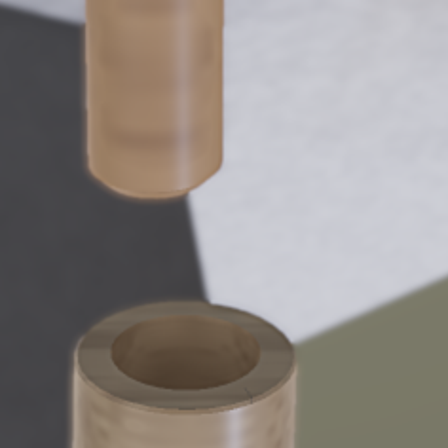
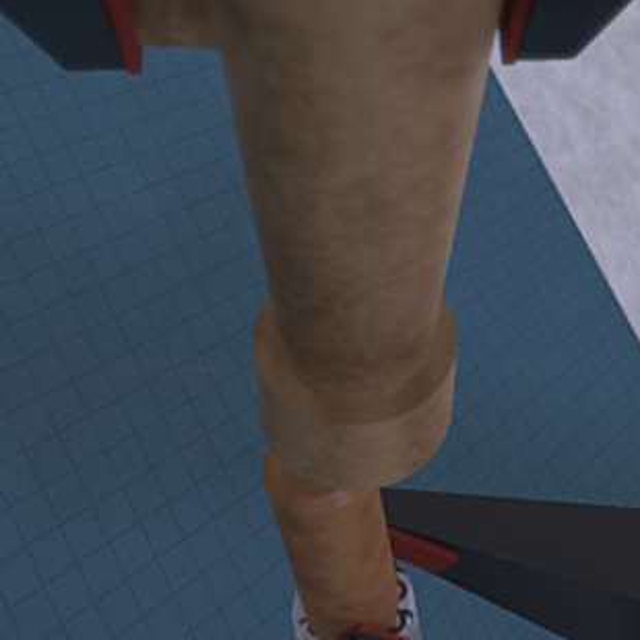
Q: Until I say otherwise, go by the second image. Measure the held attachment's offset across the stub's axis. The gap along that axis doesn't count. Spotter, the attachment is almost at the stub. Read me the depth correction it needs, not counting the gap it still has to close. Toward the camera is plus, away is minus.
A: -4.4 mm

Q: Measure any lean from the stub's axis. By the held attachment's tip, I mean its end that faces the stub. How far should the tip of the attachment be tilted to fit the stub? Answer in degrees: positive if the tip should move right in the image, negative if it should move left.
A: +7°

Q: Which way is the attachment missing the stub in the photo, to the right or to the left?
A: It's missing it to the right.
